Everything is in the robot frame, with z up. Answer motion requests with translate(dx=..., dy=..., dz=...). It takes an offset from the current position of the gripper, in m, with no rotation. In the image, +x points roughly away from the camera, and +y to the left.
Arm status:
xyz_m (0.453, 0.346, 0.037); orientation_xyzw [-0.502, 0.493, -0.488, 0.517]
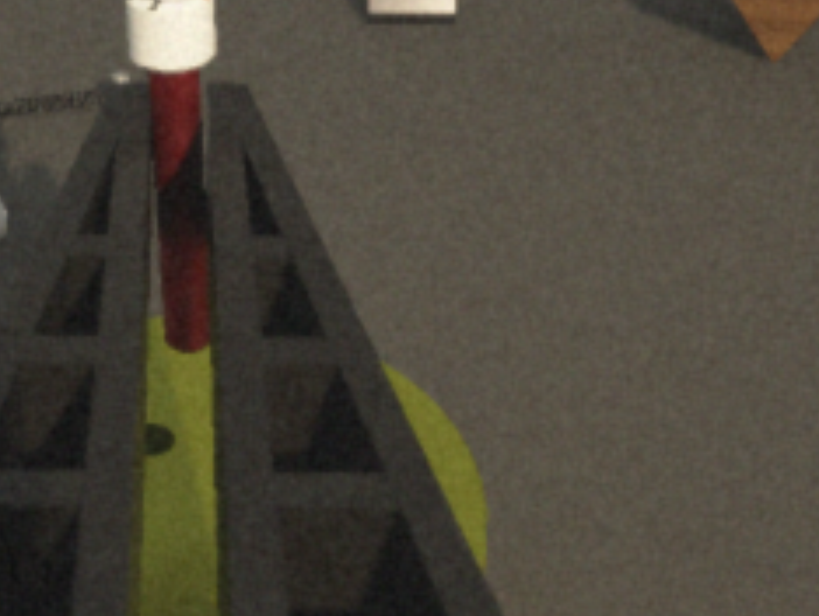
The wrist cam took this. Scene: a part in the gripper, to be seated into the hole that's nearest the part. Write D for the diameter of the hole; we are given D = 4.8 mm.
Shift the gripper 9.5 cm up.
translate(dx=0.000, dy=0.000, dz=0.095)

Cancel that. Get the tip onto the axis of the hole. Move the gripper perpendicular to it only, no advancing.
translate(dx=0.003, dy=0.004, dz=0.000)
